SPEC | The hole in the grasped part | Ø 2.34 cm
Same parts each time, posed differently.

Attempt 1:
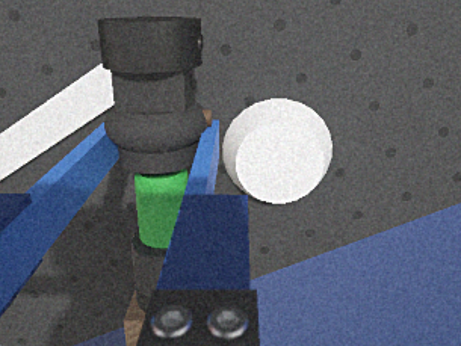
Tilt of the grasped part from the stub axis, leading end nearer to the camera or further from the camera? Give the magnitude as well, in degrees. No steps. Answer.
0 degrees
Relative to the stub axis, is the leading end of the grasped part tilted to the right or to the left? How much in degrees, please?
0 degrees
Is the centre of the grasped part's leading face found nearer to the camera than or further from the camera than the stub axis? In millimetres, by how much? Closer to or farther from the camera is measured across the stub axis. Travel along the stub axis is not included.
0.0 mm
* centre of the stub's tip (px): (160, 169)
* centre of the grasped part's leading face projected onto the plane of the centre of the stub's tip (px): (160, 169)

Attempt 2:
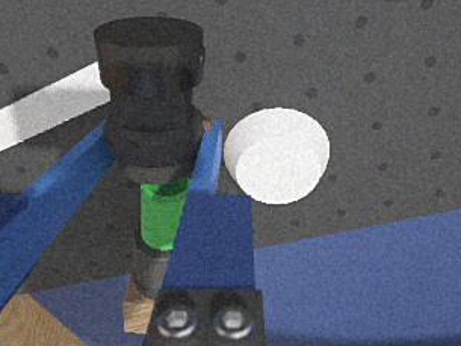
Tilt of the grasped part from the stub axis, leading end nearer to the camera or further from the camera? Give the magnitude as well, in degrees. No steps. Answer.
nearer, 2 degrees
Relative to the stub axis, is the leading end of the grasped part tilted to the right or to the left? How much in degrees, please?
right, 4 degrees
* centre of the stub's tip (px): (166, 182)
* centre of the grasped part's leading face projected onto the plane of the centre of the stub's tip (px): (158, 182)

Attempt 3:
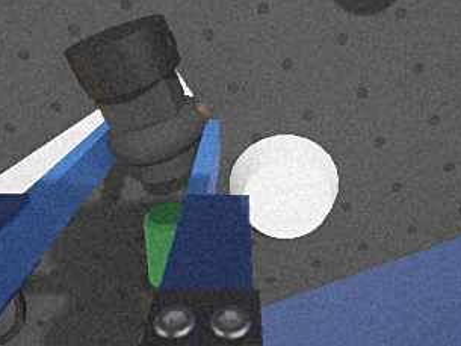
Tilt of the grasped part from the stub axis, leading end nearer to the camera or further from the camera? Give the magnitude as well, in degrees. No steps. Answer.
further, 5 degrees
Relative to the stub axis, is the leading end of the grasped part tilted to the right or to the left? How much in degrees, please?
right, 19 degrees
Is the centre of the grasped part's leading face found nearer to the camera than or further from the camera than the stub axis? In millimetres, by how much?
further, 4.9 mm
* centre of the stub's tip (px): (170, 213)
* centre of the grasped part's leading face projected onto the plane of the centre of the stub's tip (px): (175, 206)

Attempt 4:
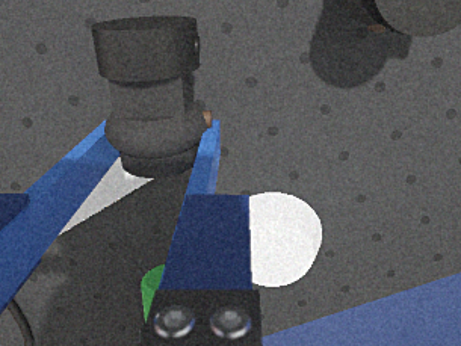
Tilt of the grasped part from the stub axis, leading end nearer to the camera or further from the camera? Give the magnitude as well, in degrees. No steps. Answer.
further, 1 degree
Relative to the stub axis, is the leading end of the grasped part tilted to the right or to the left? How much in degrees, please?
right, 2 degrees
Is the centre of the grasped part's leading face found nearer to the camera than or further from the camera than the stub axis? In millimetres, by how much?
further, 2.3 mm
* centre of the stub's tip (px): (165, 277)
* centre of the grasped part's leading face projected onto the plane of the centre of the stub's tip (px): (171, 273)

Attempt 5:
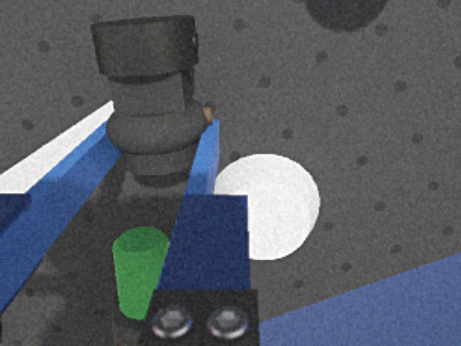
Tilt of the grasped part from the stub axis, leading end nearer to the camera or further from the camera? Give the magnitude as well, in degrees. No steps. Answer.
further, 1 degree
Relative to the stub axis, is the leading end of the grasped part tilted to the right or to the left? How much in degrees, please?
right, 4 degrees
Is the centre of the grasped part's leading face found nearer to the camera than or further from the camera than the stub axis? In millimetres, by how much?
further, 10.3 mm
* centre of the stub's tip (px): (140, 238)
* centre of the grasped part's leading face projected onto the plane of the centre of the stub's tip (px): (168, 221)

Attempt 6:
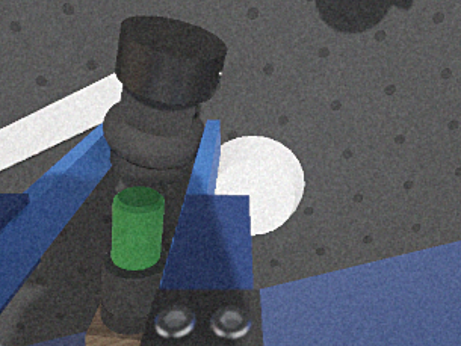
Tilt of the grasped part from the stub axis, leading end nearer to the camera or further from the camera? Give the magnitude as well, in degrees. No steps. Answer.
further, 14 degrees
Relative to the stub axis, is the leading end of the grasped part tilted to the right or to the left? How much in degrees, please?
left, 6 degrees
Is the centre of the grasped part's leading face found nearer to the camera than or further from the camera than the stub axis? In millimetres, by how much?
nearer, 3.4 mm
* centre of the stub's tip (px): (139, 196)
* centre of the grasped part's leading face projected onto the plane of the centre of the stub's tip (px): (147, 200)

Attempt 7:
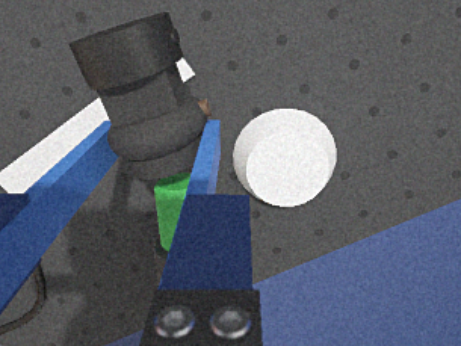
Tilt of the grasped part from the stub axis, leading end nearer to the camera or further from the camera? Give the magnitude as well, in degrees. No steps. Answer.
further, 1 degree
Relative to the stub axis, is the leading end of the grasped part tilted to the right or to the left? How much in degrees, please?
right, 14 degrees
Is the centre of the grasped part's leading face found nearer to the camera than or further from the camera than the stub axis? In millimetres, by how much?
nearer, 10.3 mm
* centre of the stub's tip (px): (178, 181)
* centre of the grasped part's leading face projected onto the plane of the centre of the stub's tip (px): (175, 192)

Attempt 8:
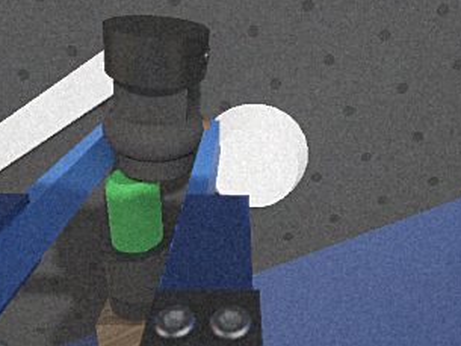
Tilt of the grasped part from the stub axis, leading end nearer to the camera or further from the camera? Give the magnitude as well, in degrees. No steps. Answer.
further, 9 degrees
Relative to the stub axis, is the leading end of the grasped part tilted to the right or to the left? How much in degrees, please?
left, 4 degrees
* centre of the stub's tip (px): (131, 175)
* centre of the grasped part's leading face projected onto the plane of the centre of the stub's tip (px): (156, 174)
